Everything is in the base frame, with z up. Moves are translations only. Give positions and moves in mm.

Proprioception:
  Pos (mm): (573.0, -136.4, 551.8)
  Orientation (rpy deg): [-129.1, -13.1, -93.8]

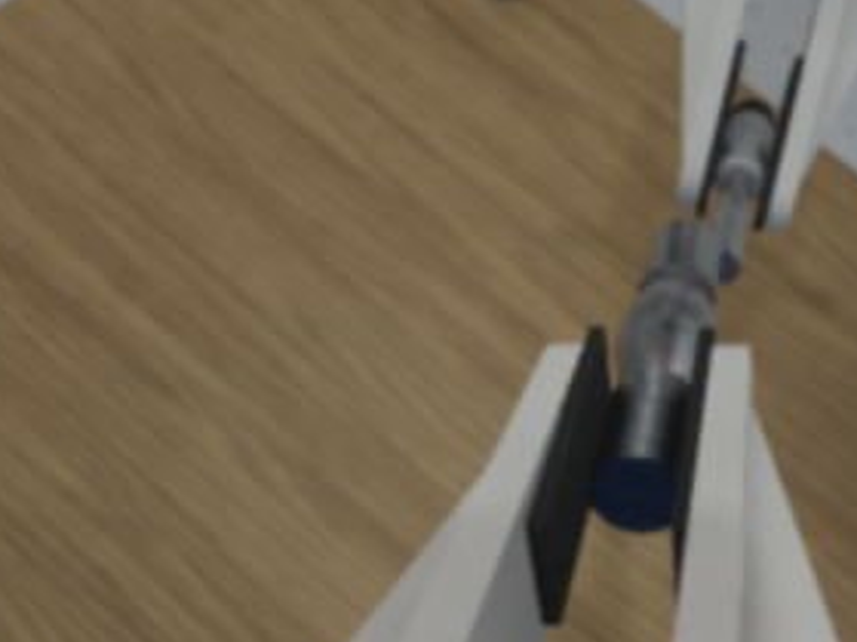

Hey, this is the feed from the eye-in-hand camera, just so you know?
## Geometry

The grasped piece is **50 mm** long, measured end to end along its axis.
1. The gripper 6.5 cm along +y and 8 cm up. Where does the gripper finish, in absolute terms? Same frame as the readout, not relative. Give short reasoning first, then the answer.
Now at (573.0, -136.4, 551.8)
Move by (0.0, 65.0, 80.0)
x: 573.0 + 0.0 = 573.0
y: -136.4 + 65.0 = -71.4
z: 551.8 + 80.0 = 631.8
So: (573.0, -71.4, 631.8)
